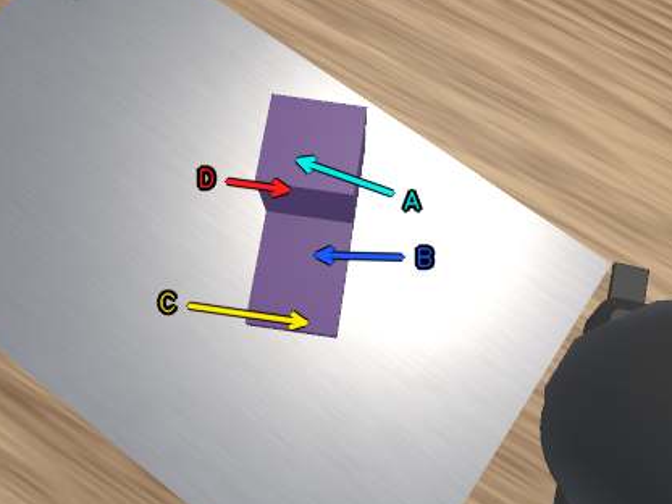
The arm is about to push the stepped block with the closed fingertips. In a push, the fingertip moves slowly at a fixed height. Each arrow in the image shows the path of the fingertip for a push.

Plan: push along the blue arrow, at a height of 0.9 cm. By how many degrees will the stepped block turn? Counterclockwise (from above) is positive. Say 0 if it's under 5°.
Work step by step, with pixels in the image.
The push goes from (401, 257) to (318, 255).
In the image, it goes mostly left.
The center of mass is at (312, 185). Projected to the push's height, it's at (313, 195).
The push's line passes below the center of mass.
Pushing left, below the center of mass, turns it clockwise.
Answer: -32
